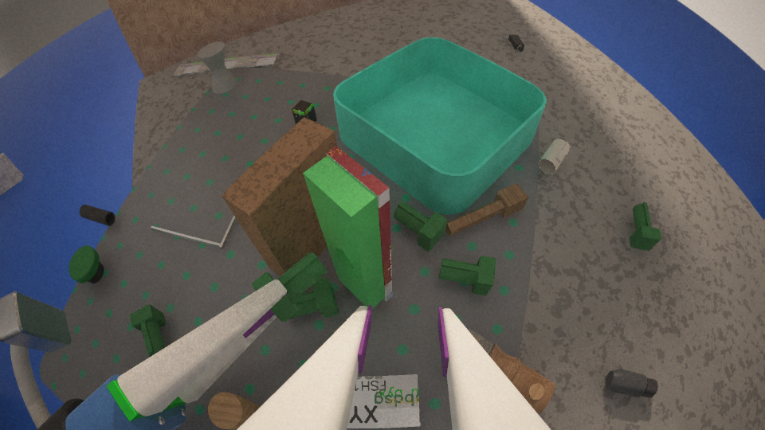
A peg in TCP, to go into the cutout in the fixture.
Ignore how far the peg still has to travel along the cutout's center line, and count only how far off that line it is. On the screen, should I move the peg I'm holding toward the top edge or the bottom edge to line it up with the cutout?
bottom
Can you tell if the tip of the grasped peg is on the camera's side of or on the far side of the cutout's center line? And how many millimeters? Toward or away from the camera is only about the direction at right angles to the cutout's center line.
Can't tell exactly from this view: probably between 2 mm to the far side and 14 mm to the far side. I'd look again from closer, or from another side.
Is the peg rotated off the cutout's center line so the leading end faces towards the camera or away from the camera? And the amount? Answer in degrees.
0 degrees
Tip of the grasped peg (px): (318, 262)
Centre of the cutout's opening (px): (344, 258)
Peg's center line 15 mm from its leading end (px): (298, 279)
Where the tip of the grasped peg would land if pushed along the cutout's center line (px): (333, 249)
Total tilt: 0 degrees
